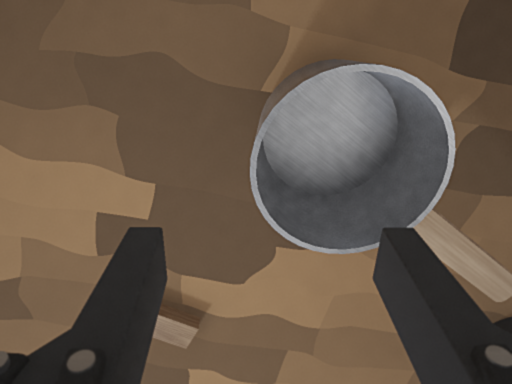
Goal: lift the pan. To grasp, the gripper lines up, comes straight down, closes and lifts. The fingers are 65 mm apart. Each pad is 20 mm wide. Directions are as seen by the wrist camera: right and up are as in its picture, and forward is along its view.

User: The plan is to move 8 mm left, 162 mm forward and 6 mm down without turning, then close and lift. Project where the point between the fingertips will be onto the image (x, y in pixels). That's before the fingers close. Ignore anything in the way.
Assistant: [251, 227]

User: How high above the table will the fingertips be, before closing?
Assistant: 31 mm

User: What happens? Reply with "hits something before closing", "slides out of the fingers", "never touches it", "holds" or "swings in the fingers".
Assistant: hits something before closing

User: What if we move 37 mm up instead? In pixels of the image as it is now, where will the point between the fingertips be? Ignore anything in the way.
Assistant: [272, 132]

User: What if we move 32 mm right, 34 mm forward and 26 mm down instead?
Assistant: [349, 306]

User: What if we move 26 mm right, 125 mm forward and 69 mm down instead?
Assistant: [305, 333]

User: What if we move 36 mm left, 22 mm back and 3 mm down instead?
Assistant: [131, 280]

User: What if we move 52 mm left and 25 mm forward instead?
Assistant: [130, 243]

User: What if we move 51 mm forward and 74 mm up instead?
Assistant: [267, 65]
